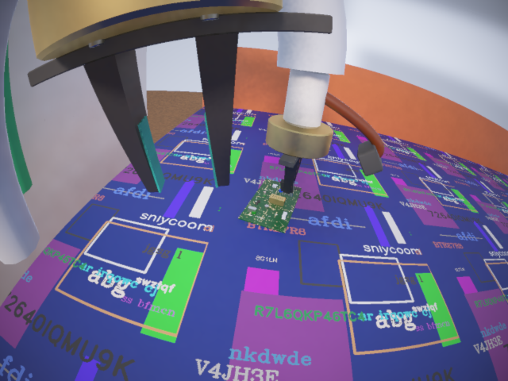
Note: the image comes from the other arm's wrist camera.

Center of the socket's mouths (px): [277, 197]
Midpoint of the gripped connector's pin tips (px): [287, 195]
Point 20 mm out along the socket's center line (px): [280, 184]
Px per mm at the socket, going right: 0.7
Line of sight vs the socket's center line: 57°
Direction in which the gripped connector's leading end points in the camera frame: [0.12, 0.74, 0.66]
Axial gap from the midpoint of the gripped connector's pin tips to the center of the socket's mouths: 8 mm
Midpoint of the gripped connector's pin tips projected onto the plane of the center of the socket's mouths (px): [286, 199]
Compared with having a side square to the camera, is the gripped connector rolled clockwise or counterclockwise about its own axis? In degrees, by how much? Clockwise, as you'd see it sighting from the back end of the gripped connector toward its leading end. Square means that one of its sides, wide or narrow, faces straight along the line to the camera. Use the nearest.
Can't tell exactly from this view: probably between 23° clockwise and 21° counterclockwise. I'd look again from closer, or from another side.
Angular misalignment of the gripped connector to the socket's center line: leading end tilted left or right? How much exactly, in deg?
Can't tell exactly from this view: probably between 4° right and 32° right. I'd look again from closer, or from another side.
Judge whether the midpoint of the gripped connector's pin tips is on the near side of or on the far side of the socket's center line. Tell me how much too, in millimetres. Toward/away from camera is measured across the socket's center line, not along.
Can't tell exactly from this view: probably between 7 mm to the near side and 4 mm to the far side. A closer look or another angle would help.
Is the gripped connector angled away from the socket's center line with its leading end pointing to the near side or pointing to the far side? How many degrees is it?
Unclear from this view: somewhere between 10° to the near side and 18° to the far side. I'd look again from closer, or from another side.
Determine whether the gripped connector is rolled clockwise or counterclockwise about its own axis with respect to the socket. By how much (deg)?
Can't tell exactly from this view: somewhere between 40° clockwise and 4° counterclockwise. I'd look again from closer, or from another side.
